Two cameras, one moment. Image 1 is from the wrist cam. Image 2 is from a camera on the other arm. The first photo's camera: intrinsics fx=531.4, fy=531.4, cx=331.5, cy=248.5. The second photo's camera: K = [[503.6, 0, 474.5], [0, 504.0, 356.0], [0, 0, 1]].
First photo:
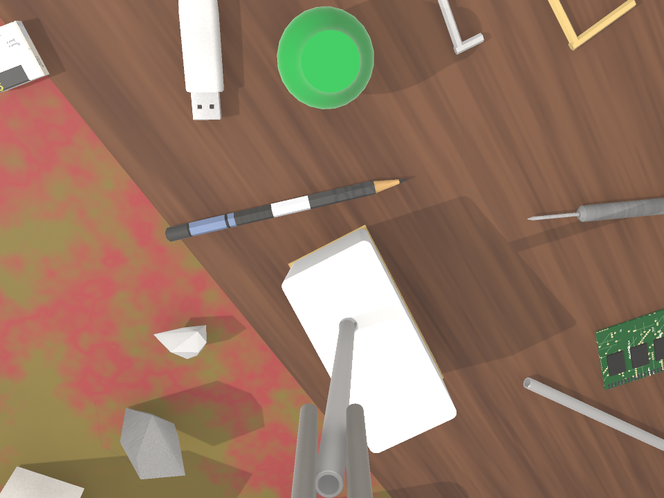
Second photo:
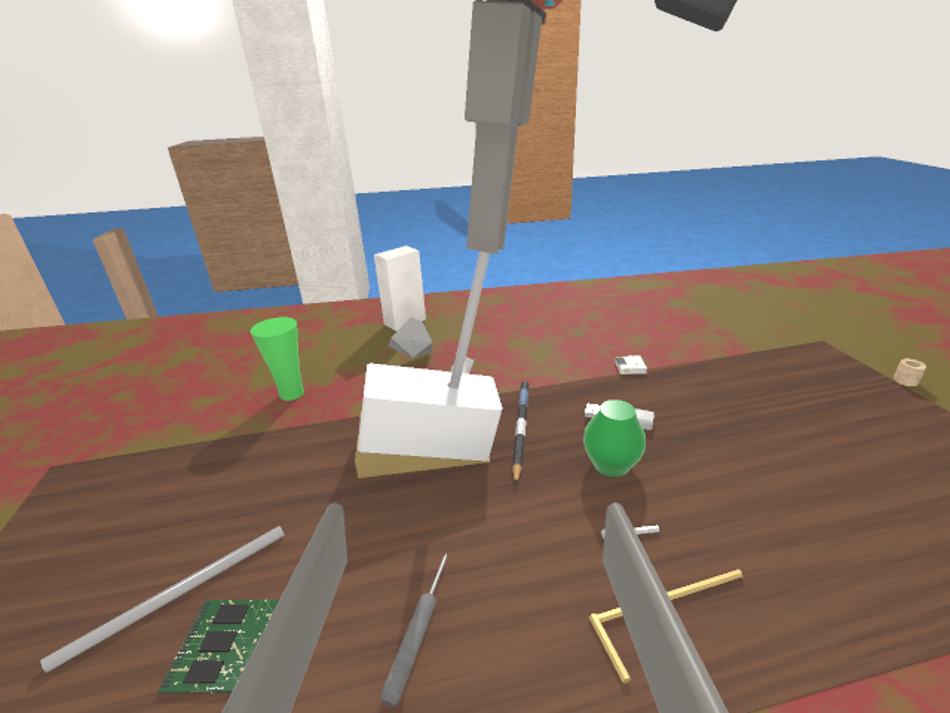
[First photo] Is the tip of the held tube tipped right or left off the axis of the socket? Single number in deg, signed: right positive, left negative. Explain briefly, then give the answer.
Tip at (347, 327)
50 mm back along its center line: (342, 370)
If it were straight, that would be at (347, 371)
The difference has a component of 5.0 px left
At about 2.95 px/mm, that's 5.0 / 2.95 = 1.7 mm
Its back end leans asin(1.7 / 50) = 2° that way, so its tip points right
Answer: 2

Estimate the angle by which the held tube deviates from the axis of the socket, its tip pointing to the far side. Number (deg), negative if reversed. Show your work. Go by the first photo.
If it were straight, the held tube would be seen about 17° from end-on
It's seen about 17° from end-on
Its back end leans 17 - 17 = 0°
Answer: 0
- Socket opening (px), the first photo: (348, 326)
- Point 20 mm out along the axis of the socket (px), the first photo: (348, 341)
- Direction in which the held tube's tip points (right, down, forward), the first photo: [0.06, -0.15, 0.99]
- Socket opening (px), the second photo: (453, 385)
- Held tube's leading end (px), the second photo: (454, 382)
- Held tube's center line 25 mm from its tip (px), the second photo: (462, 350)
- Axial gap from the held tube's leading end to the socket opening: 2.2 mm
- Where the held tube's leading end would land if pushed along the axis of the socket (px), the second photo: (454, 385)
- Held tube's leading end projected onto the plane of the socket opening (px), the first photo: (347, 325)

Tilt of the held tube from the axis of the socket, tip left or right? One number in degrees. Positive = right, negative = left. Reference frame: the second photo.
-1
